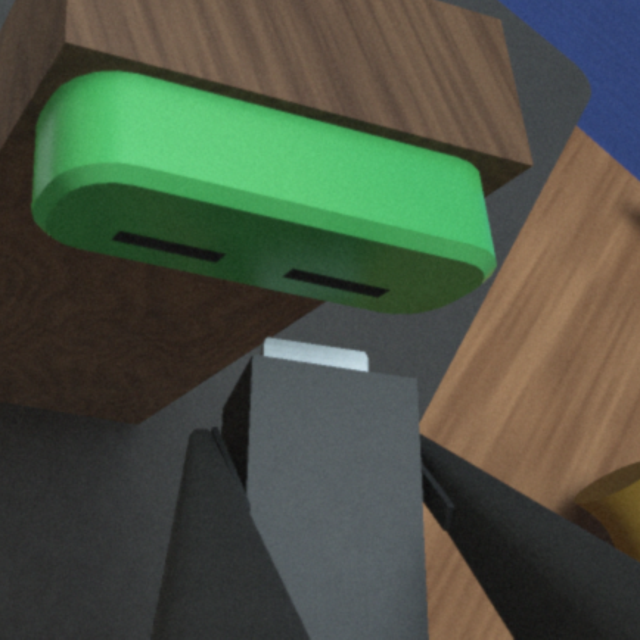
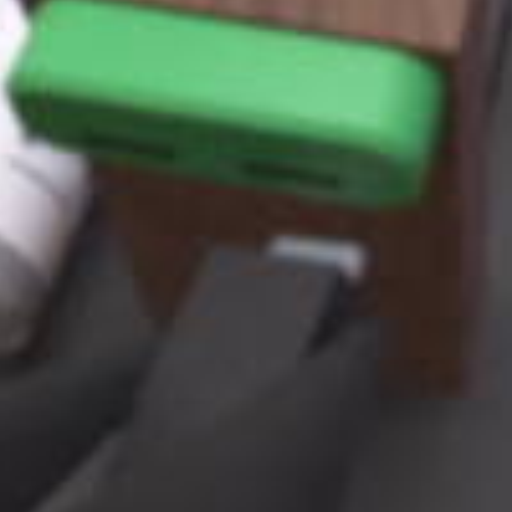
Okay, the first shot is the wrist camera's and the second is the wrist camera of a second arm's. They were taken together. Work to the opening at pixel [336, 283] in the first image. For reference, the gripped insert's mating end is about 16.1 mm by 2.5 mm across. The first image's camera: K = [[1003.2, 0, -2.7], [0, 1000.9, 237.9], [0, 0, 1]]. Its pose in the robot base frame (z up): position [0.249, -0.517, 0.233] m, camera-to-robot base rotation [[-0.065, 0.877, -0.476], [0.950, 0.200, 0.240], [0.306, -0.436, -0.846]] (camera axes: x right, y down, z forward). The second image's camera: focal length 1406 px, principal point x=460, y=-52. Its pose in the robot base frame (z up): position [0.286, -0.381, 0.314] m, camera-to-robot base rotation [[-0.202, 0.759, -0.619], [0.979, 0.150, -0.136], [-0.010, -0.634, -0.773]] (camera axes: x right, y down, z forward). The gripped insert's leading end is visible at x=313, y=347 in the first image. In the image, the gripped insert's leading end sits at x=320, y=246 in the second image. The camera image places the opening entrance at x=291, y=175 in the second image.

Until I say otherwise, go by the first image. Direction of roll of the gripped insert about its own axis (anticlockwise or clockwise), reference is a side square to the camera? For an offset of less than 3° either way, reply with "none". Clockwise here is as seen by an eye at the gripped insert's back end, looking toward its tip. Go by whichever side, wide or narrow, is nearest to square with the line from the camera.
clockwise

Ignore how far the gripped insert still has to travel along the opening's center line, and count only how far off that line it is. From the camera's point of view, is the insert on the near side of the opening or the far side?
The far side.

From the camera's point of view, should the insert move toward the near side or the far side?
Toward the near side.

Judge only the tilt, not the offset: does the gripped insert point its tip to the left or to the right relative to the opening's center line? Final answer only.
right

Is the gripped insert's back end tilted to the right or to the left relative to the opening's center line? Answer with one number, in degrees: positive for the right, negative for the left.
-5

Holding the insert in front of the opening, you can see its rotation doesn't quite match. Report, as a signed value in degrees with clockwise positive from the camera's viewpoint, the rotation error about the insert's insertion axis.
-18 degrees

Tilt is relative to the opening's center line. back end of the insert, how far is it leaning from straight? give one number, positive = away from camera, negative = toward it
-3°

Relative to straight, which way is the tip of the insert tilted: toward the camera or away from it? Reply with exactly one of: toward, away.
away

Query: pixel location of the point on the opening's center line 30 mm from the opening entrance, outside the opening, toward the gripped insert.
x=357, y=483

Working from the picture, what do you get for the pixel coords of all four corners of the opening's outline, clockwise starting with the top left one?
x=281, y=277, x=292, y=268, x=391, y=289, x=378, y=297

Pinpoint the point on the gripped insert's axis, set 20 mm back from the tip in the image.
x=312, y=469

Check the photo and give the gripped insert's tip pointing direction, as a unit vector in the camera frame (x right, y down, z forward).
[0.16, -0.85, 0.49]

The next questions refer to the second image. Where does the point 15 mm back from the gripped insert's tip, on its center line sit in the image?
x=286, y=329

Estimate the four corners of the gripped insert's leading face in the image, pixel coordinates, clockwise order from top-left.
x=278, y=237, x=359, y=247, x=364, y=255, x=283, y=244

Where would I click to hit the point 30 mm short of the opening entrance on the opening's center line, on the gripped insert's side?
x=234, y=353

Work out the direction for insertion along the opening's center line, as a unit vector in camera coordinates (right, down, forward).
[0.20, -0.76, 0.62]

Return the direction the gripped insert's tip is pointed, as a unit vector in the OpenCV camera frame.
[0.30, -0.74, 0.60]

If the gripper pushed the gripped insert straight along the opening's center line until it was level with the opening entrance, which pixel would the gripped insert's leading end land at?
x=327, y=222

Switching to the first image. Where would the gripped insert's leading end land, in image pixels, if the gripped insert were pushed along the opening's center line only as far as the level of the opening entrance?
x=311, y=322
